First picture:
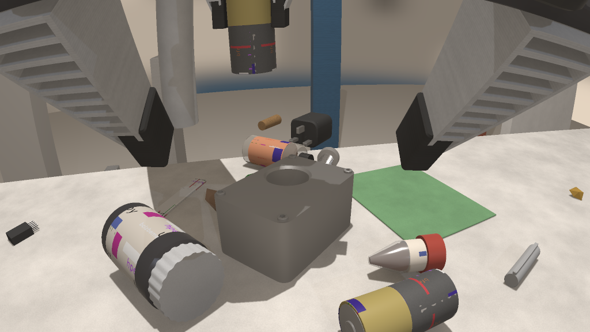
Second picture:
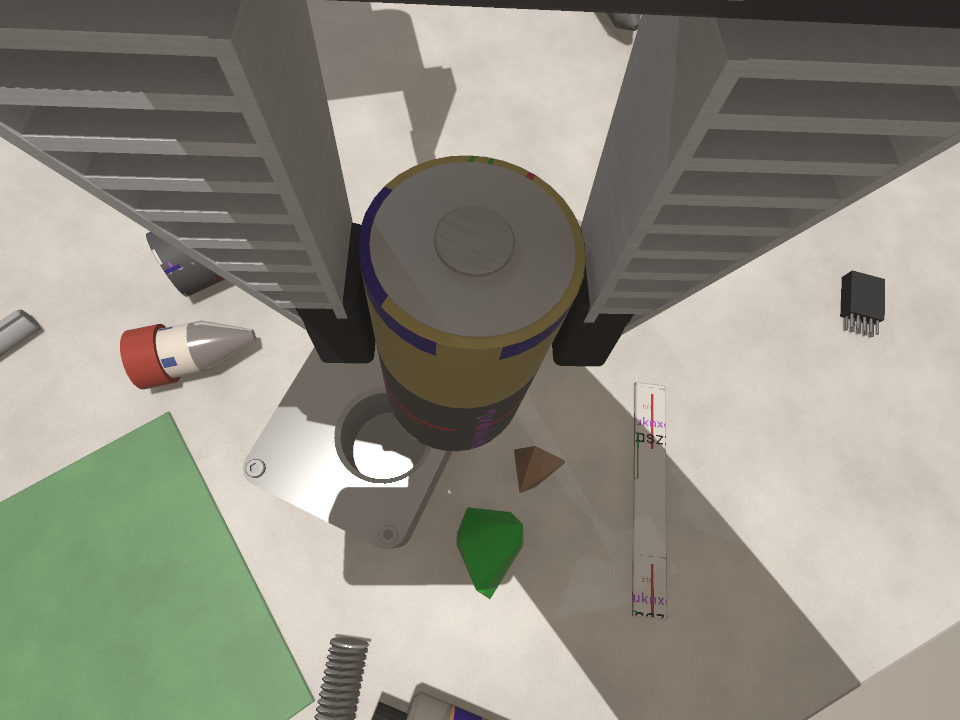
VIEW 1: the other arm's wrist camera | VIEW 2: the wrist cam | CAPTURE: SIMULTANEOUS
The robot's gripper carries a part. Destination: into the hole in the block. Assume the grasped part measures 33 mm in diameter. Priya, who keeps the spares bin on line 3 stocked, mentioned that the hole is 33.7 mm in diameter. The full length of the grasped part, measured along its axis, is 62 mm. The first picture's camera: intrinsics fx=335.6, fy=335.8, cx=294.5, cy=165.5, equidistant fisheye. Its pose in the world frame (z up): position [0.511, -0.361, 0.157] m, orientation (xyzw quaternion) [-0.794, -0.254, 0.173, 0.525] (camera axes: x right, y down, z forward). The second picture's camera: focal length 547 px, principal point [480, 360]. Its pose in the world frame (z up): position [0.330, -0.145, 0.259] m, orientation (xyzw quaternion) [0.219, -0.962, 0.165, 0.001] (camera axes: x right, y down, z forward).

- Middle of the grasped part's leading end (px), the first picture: [254, 70]

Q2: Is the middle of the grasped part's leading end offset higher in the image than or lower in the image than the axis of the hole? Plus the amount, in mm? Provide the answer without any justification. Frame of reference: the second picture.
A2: 3 mm lower

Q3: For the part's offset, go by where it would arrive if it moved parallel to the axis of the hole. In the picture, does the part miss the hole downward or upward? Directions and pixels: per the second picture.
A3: It misses downward in the picture.
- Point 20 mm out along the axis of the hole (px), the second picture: [379, 422]

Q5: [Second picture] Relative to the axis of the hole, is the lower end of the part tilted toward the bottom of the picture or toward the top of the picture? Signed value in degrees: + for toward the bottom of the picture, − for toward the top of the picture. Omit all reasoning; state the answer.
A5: +4
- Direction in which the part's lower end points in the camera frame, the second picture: [-0.09, 0.38, 0.92]
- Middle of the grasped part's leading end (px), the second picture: [454, 385]
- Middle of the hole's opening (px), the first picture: [287, 175]
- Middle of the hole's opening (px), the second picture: [384, 433]
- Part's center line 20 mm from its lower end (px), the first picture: [252, 43]
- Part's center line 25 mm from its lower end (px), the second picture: [460, 344]

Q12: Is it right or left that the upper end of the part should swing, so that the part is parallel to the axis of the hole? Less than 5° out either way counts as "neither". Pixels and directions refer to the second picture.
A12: neither

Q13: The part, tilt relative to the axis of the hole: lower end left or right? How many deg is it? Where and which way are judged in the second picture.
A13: 1° left
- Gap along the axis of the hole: 80 mm
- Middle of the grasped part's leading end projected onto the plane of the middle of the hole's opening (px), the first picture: [258, 171]
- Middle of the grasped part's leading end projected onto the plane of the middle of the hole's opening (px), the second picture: [448, 442]
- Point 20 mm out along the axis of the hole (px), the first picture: [287, 150]

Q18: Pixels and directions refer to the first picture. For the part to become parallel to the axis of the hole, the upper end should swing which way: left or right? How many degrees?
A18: 2° right

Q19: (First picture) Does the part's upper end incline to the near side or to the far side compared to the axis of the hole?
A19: Near side

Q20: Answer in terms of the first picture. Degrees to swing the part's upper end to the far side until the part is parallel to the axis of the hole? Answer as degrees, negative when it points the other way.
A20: +3

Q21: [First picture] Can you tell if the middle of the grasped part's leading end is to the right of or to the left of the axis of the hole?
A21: Left

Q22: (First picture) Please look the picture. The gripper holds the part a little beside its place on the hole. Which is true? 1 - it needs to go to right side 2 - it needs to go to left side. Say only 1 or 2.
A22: 1
